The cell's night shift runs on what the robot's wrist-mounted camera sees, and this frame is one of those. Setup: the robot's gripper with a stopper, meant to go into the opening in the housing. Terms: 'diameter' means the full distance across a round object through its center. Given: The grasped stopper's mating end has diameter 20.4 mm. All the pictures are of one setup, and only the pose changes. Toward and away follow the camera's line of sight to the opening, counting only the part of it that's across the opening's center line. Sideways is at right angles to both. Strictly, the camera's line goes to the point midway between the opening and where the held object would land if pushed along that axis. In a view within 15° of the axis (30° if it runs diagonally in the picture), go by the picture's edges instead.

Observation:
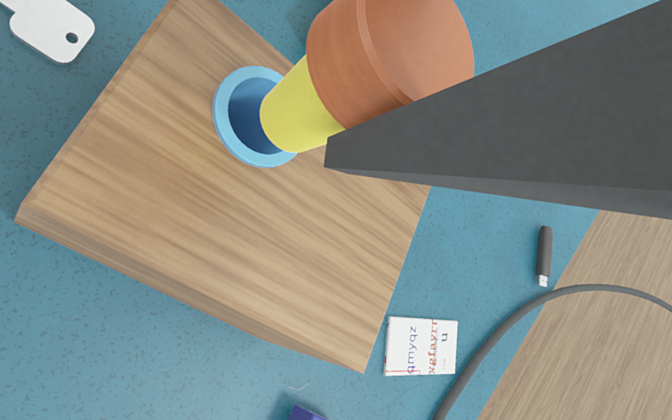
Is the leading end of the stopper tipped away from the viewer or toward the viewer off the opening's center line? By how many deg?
3° toward
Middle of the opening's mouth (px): (264, 115)

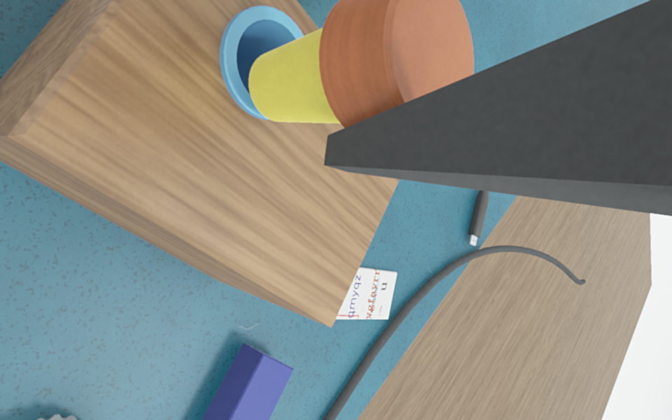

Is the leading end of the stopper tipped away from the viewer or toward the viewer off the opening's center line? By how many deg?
1° toward
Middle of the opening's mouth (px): (272, 64)

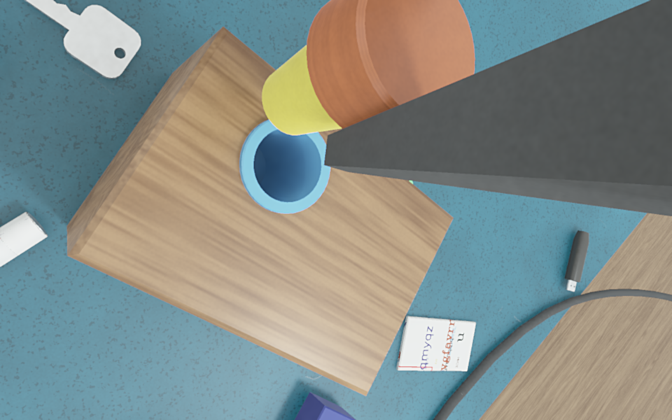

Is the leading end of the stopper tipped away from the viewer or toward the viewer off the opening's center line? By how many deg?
7° toward
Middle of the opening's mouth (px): (288, 165)

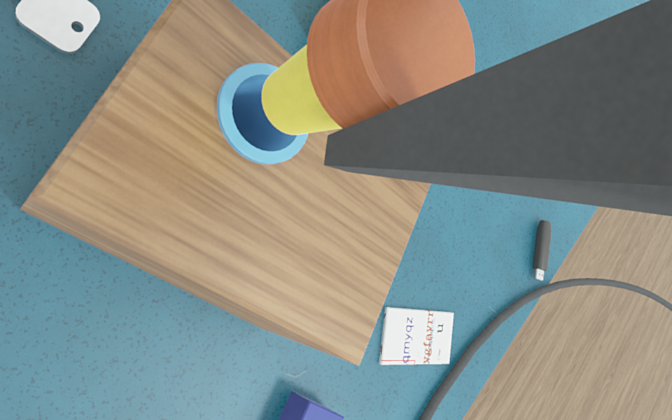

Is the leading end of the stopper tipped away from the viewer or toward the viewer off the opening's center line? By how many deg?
0°
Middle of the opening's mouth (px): (268, 113)
